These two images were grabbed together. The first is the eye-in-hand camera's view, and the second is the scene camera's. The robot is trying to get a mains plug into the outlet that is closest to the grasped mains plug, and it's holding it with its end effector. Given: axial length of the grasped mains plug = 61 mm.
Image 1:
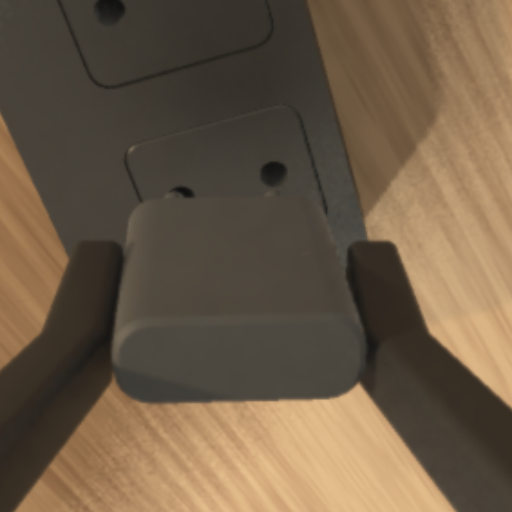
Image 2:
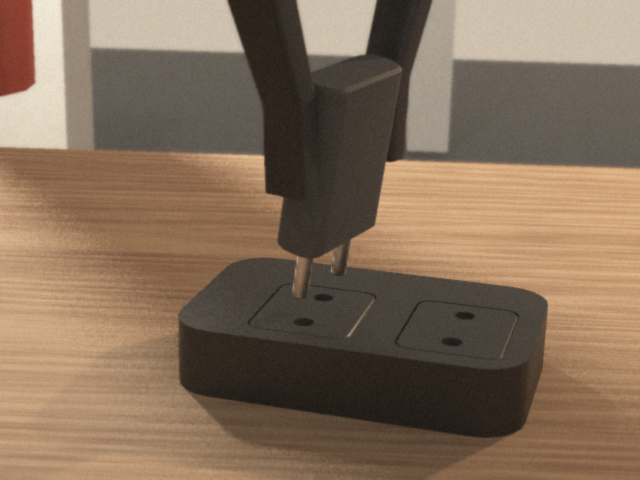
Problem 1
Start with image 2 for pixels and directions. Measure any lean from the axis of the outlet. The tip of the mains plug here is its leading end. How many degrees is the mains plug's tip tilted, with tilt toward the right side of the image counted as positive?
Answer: -7°
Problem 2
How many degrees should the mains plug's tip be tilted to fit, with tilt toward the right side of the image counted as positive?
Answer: 7°
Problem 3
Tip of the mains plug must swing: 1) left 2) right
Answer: 2
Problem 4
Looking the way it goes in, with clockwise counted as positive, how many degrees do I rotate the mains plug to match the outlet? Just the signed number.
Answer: -17
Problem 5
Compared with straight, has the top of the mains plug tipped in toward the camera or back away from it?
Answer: It has tipped 7 degrees in toward the camera.
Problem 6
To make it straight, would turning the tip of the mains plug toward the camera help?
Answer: Yes
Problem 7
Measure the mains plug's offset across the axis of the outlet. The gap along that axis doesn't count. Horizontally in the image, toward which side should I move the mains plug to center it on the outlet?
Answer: The left.
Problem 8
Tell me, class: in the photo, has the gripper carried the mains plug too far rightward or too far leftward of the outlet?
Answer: It has carried it too far rightward.
